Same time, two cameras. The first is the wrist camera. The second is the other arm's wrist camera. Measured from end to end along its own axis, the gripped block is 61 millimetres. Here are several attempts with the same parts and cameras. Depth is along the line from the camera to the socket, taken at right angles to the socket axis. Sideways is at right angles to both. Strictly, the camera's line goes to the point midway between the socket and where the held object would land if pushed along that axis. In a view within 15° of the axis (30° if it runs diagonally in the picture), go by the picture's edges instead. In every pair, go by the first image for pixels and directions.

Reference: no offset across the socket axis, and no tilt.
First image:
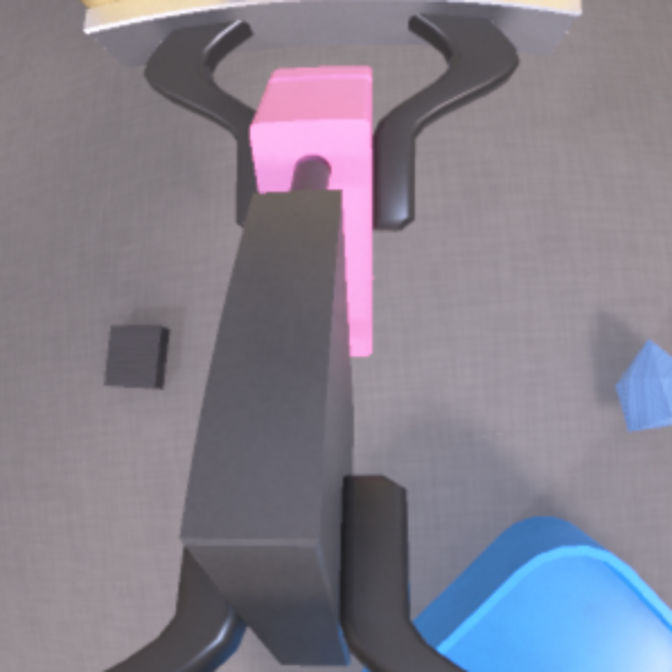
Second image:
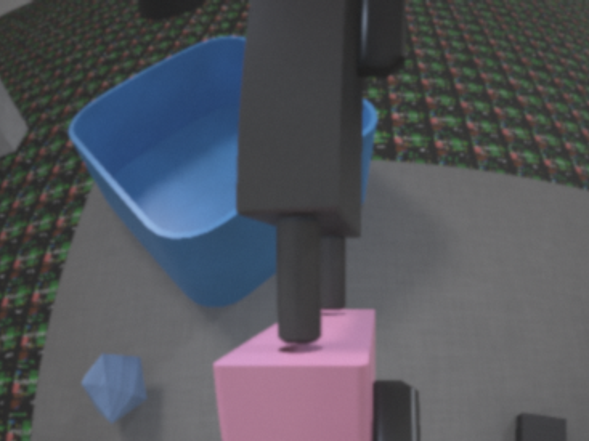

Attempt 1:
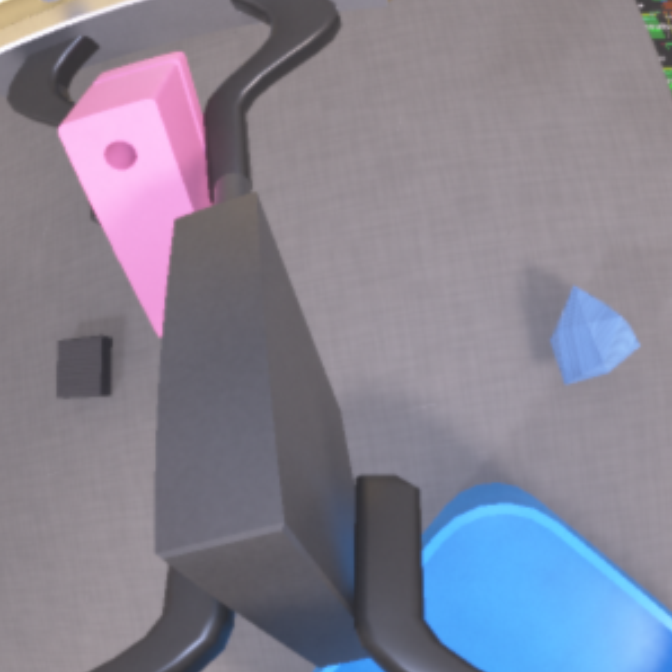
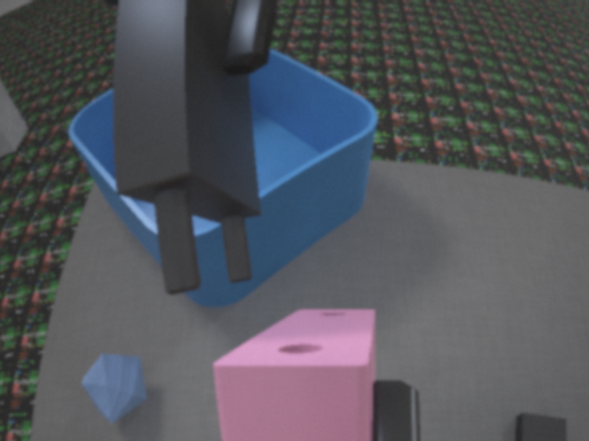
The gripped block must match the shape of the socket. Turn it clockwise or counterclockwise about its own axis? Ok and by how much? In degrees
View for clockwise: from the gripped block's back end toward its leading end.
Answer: Clockwise, 5°
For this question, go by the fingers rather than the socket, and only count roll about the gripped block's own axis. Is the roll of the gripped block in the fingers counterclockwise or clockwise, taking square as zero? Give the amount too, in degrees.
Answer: Counterclockwise, 10°
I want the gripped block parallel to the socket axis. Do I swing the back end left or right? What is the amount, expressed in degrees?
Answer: Left, 6°
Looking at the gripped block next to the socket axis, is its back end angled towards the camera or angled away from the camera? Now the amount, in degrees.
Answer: Towards, 3°
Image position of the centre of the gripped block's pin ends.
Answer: (266, 268)
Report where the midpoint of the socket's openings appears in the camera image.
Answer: (154, 236)
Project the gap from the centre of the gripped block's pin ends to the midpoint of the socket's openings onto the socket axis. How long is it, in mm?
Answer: 7 mm

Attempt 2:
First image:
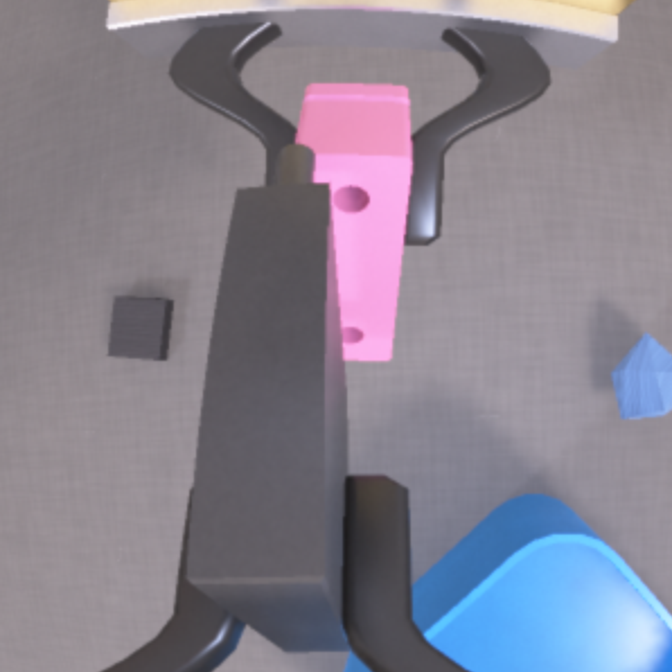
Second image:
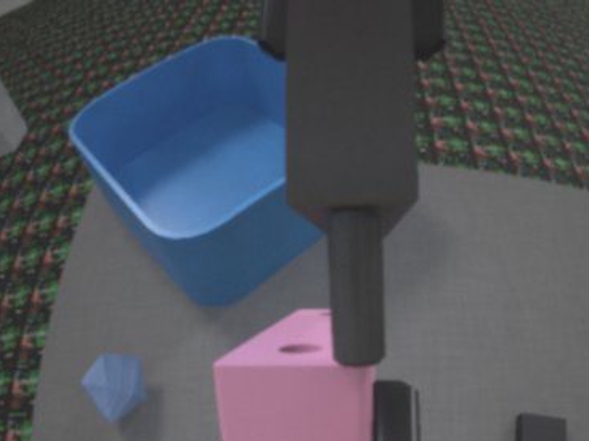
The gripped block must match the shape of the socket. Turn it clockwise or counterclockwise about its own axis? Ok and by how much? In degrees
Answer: Clockwise, 2°
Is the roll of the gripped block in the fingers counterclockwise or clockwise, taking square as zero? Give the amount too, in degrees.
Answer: 0°
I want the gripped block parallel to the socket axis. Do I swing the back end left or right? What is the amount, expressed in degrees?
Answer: Left, 2°
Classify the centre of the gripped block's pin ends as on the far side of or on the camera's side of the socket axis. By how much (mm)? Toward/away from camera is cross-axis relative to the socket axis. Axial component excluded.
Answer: Camera's side, 8 mm
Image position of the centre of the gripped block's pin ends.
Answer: (307, 241)
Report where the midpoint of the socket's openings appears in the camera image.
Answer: (350, 275)
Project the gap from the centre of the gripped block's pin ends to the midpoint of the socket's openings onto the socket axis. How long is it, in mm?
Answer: 0 mm

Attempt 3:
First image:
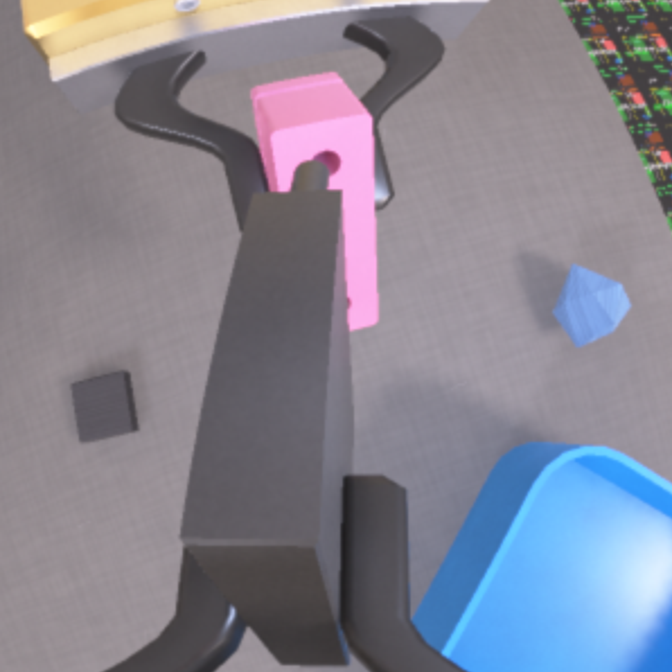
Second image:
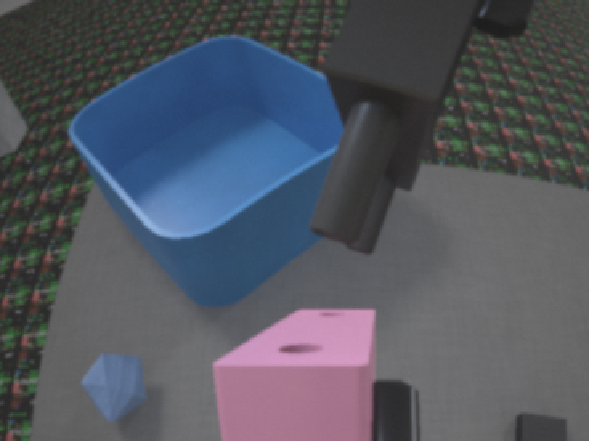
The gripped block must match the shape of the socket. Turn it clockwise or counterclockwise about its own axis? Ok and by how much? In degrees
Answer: Counterclockwise, 1°
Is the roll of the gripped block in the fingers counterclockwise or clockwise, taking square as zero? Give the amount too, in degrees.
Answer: 0°
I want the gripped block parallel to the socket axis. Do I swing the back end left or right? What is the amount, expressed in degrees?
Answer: Right, 18°
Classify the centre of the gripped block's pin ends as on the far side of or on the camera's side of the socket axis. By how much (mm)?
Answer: Camera's side, 8 mm
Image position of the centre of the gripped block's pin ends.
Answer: (319, 260)
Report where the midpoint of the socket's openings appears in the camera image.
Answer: (332, 241)
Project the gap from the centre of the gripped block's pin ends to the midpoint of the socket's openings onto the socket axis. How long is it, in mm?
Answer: 13 mm

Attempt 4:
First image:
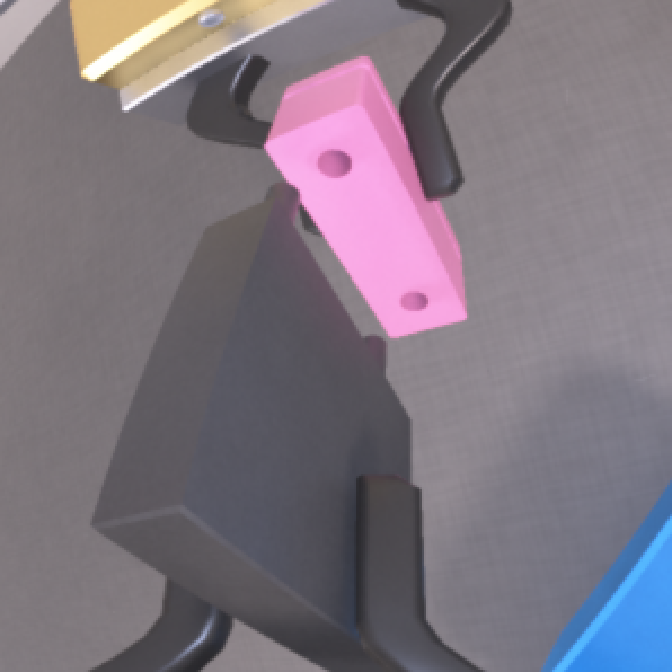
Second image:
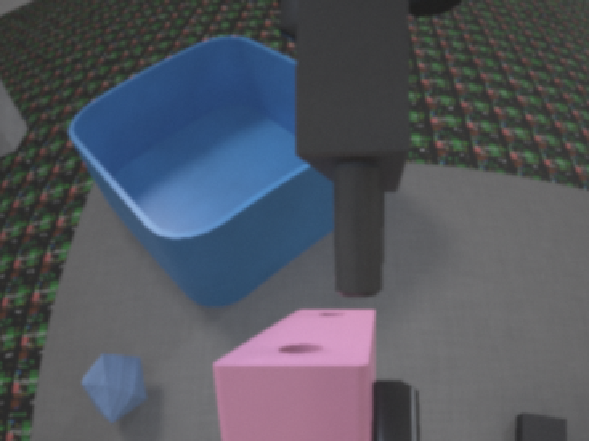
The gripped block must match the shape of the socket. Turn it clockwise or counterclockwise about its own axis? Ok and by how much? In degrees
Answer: Counterclockwise, 1°
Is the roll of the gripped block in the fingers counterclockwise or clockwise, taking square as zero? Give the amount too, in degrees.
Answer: Counterclockwise, 23°
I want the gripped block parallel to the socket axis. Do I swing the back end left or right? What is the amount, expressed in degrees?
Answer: Right, 2°
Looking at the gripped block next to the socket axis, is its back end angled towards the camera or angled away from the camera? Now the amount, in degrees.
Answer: Towards, 5°
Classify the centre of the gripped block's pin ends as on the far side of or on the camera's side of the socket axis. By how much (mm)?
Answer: Far side, 2 mm
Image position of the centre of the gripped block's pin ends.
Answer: (332, 275)
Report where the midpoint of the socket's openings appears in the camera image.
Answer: (378, 238)
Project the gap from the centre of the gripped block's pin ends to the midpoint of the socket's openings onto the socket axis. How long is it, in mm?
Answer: 8 mm

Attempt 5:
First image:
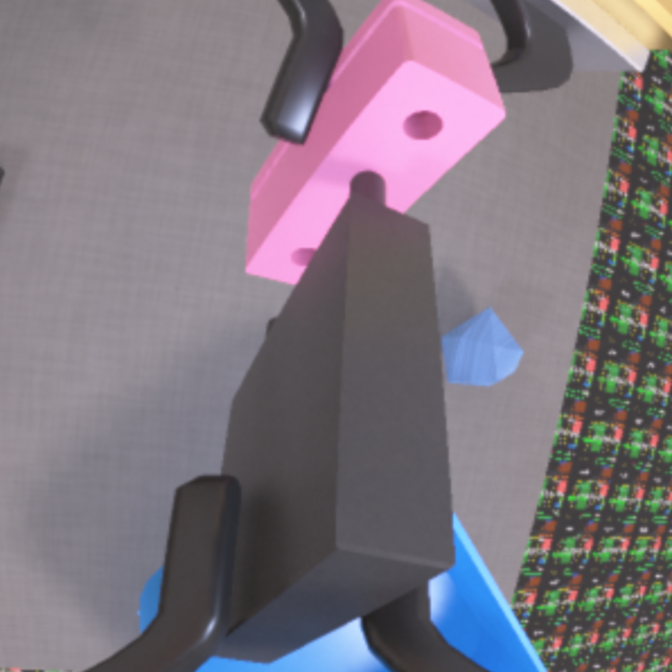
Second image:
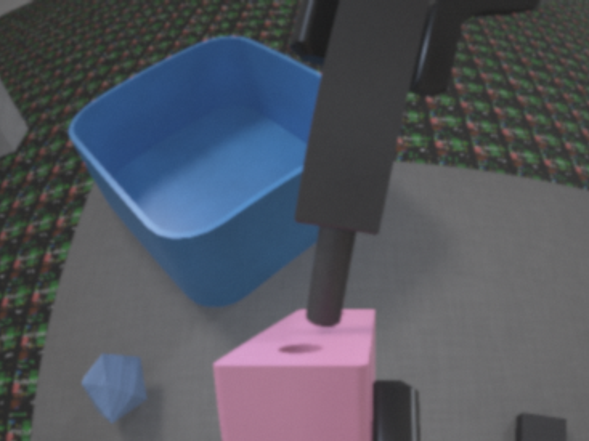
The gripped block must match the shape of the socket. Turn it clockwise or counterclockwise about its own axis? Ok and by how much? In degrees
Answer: Clockwise, 4°
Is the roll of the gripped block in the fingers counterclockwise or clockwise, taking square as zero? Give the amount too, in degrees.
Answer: Clockwise, 28°
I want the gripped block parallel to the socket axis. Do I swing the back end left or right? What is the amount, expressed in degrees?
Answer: Right, 4°
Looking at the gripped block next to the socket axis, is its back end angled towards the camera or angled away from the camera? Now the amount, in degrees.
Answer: Towards, 13°
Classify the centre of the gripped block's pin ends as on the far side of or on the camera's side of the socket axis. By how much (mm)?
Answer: Far side, 11 mm
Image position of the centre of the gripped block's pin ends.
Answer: (319, 260)
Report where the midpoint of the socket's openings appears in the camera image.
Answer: (356, 197)
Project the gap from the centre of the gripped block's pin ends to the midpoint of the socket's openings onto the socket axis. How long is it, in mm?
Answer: 4 mm
